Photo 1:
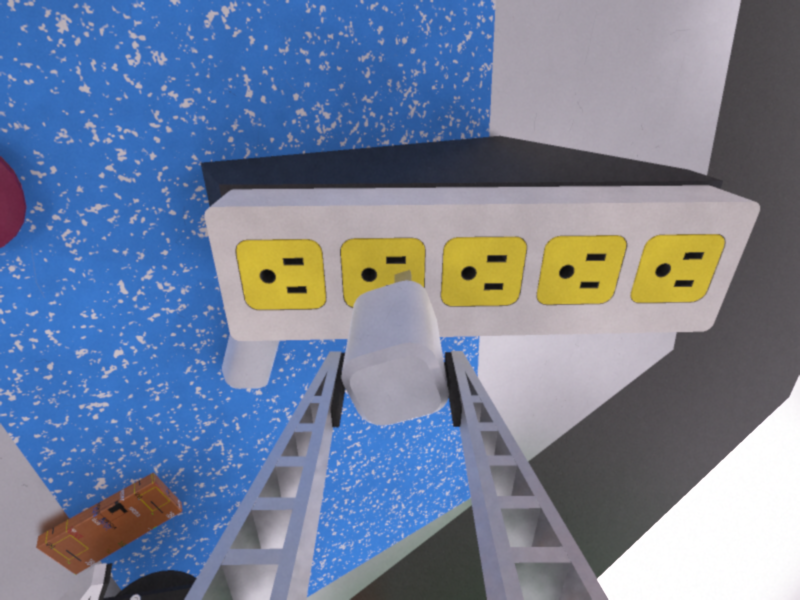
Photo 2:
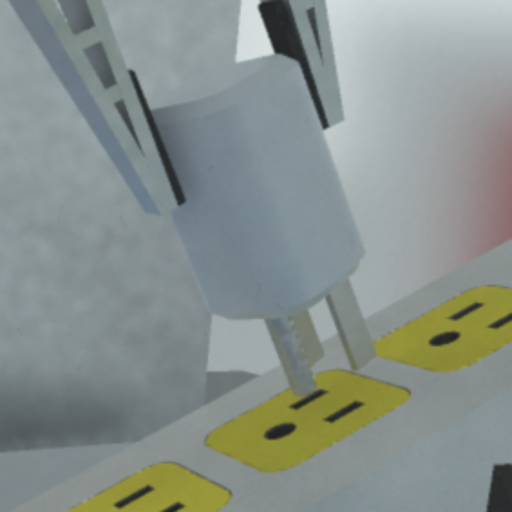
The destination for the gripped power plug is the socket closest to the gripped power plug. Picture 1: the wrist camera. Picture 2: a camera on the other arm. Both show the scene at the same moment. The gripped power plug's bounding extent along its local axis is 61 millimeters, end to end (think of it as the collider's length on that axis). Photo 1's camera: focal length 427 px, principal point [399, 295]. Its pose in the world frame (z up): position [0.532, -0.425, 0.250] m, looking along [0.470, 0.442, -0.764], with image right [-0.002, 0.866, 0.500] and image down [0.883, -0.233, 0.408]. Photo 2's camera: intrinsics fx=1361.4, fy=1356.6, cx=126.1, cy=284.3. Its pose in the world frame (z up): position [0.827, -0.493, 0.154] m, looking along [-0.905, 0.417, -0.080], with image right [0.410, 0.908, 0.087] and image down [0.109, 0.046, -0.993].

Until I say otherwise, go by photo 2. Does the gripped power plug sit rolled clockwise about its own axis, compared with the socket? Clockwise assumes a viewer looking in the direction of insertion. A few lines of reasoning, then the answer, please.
Across its leading end, its midline runs from [295, 376] to [353, 377]
Matched to the socket, that would run from [304, 370] to [344, 383]
So it's rolled about 19° counterclockwise
=> no

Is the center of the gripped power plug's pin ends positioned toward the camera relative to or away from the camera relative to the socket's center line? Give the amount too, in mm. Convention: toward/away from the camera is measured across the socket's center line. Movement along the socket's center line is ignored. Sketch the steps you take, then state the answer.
Photo 2: leading end at [323, 376], socket at [304, 417]
Photo 1: leading end at [395, 290], socket at [383, 274]
Let g be the gap along the axis, d the offset away from photo 2's camera, and s the offset to the right in photo 2
s ≈ 6.0 mm
In photo 2 it looks 6.1 mm out along the axis: 0.92 g + 0.39 d = 6.1
In photo 1 it looks 6.5 mm out along the axis: 0.43 g - 0.81 d + 0.4 s = 6.5
Solving: g = 7.2 mm, d = -1.3 mm
=> 1.3 mm toward
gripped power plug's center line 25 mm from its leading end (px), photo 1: [395, 323]
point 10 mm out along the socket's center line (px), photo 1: [383, 285]
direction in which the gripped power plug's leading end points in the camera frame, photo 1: [-0.01, -0.47, 0.88]
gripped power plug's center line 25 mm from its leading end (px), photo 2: [278, 259]
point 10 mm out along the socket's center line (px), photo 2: [288, 371]
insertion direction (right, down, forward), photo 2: [0.34, 0.90, 0.26]
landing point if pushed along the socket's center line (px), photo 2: [335, 409]
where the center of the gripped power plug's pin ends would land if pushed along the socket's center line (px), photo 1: [395, 282]
